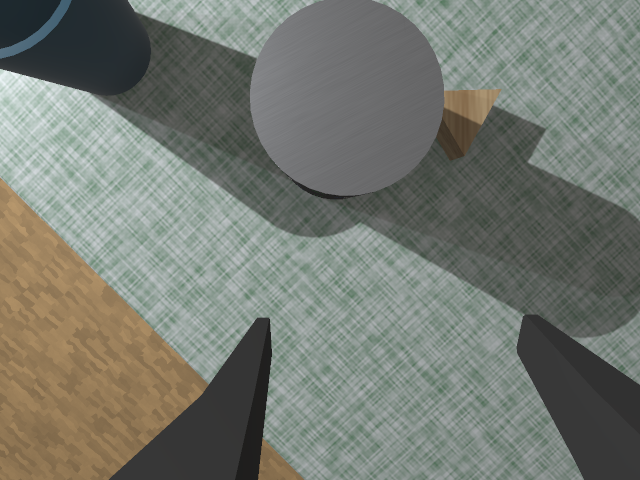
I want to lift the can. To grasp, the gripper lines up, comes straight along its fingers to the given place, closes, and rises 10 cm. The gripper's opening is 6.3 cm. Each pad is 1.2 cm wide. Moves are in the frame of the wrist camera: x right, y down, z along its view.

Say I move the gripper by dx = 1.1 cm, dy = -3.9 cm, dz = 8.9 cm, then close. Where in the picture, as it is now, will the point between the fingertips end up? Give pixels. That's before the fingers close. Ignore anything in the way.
(386, 205)

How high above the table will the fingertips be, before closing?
8.3 cm

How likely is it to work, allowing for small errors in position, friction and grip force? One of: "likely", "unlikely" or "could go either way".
unlikely

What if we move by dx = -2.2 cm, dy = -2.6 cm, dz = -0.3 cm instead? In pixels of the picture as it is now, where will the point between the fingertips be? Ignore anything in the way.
(309, 231)

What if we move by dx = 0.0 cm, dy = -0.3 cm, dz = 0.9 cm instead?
(390, 314)

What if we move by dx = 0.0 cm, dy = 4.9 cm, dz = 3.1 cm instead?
(379, 466)

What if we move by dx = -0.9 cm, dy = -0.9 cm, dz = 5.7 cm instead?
(346, 279)

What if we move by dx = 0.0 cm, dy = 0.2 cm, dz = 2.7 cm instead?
(381, 323)

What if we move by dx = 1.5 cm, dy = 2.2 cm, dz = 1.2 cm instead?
(442, 404)
